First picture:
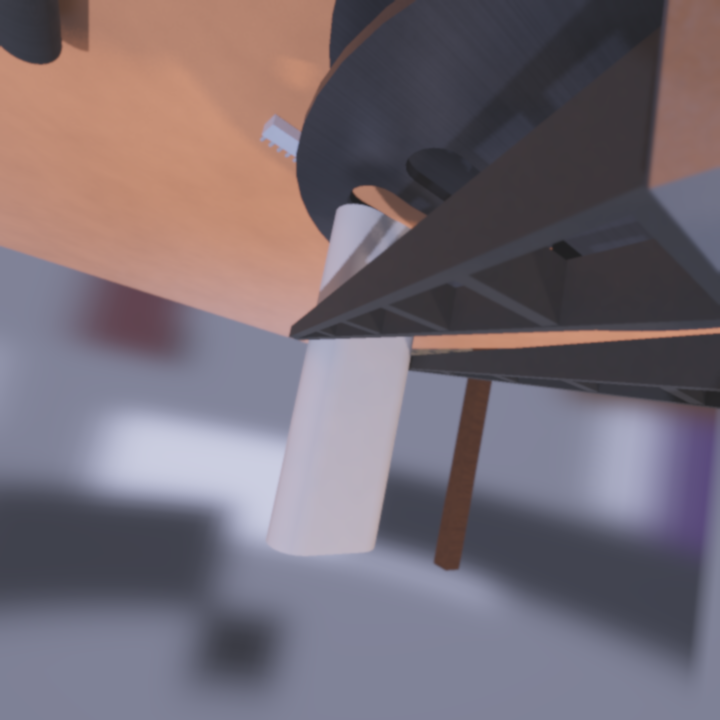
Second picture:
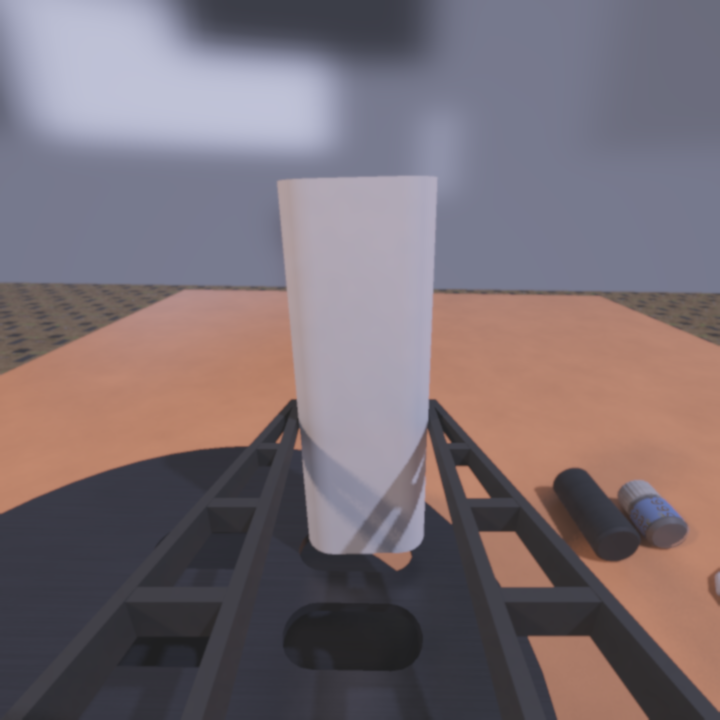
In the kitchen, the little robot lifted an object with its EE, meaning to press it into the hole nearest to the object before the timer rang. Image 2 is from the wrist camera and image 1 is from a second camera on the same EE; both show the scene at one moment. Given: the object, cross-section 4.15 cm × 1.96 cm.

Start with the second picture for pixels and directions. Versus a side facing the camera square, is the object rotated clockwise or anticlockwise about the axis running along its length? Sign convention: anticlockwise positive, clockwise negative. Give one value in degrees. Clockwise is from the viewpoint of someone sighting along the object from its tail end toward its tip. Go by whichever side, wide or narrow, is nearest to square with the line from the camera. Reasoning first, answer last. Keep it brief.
Across its tip, its midline runs from (310,532) to (422,530)
Square to the camera, that would run from (310,533) to (422,530)
So it's rolled about 1° clockwise
Answer: -1
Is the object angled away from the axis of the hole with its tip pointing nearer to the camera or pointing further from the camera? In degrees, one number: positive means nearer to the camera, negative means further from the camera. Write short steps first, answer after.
Tip at (366,531)
50 mm back along its center line: (363,409)
If it were straight, that would be at (368,411)
The difference has a component of 1.4 px further from the camera
At about 1.51 px/mm, that's 1.4 / 1.51 = 0.9 mm
Its tail end leans asin(0.9 / 50) = 1° that way, so its tip points nearer to the camera
Answer: 1
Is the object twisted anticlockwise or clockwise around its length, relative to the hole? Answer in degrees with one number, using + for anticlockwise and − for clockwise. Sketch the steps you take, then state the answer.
Across its tip, its midline runs from (310,532) to (422,530)
Matched to the hole, that would run from (310,532) to (422,531)
So it's rolled about 1° anticlockwise
Answer: 1
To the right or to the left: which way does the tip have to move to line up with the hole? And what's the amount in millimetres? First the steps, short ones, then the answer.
Tip at (366,531), hole at (355,548)
Gap along the axis ≈ 8.1 mm
Pushed straight in, it lands at (366,548)
Its miss has a component of 10.3 px to the right
Scale that way ≈ 2.68 px/mm
Offset = 10.3 / 2.68 = 3.8 mm
Answer: left, 3.8 mm
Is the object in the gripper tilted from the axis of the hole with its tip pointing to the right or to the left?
right
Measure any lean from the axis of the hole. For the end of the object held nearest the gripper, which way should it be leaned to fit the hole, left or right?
right
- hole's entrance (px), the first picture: (397,215)
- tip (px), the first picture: (385,230)
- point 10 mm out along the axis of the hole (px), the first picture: (392,239)
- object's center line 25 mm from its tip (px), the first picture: (372,293)
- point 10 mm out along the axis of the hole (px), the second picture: (355,527)
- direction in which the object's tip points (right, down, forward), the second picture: [0.02, 0.93, 0.36]
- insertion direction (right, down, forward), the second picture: [-0.01, 0.93, 0.37]
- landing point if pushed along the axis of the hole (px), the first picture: (390,210)
